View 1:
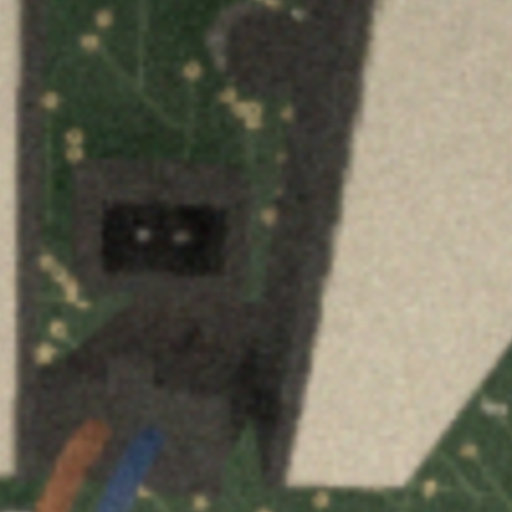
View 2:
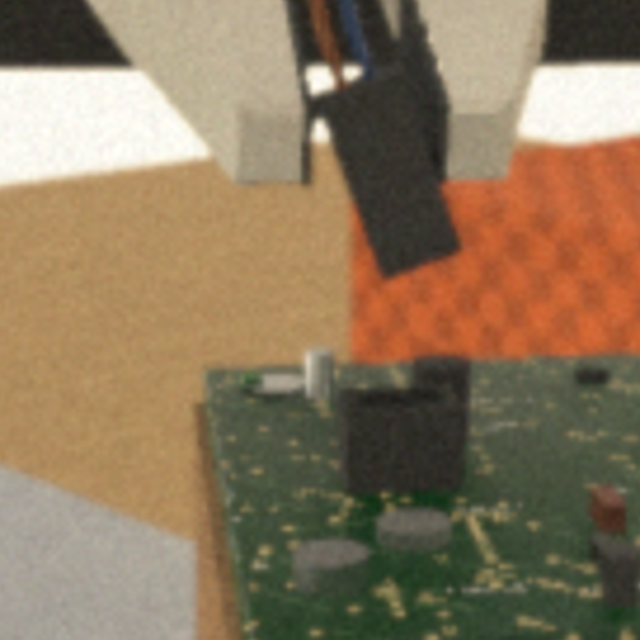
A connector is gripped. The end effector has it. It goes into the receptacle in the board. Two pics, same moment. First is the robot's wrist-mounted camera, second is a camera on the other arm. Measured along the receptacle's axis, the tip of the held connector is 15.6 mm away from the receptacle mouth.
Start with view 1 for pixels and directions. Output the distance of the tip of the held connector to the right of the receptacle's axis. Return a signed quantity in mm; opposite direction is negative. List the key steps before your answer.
Leading end at (210,334), receptacle at (164,239)
Gap along the axis ≈ 15.6 mm
Pushed straight in, it lands at (184,277)
Its miss has a component of 22.2 px to the right
Scale that way ≈ 13.35 px/mm
Offset = 22.2 / 13.35 = 1.7 mm
=> 1.7

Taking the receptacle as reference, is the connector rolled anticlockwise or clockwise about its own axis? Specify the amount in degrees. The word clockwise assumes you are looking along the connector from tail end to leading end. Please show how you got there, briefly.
Across its leading end, its midline runs from (144,325) to (278,345)
Matched to the receptacle, that would run from (144,325) to (278,345)
So it's rolled about 0°
=> 0°

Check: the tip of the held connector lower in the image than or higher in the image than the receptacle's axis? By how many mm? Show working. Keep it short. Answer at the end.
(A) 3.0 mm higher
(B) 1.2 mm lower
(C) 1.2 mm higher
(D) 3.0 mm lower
Leading end at (210,334), receptacle at (164,239)
Gap along the axis ≈ 15.6 mm
Pushed straight in, it lands at (184,277)
Its miss has a component of 37.7 px toward the bottom of the picture
Scale that way ≈ 12.43 px/mm
Offset = 37.7 / 12.43 = 3.0 mm
=> D

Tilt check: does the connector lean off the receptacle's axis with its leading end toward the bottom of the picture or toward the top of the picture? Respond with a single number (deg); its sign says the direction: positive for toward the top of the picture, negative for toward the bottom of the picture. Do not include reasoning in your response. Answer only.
1
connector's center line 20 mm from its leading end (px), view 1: (124,433)
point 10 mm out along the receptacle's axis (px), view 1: (178,270)
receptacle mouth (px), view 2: (400,397)
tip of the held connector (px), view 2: (420,261)
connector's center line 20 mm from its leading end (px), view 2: (356,85)
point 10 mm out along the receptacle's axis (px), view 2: (400,307)
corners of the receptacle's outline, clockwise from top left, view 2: (355,391), (438,388), (446,403), (361,406)
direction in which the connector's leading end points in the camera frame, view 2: [0.32, 0.91, 0.27]
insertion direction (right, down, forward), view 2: [-0.02, 0.98, 0.19]
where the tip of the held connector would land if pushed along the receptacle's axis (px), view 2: (419,404)
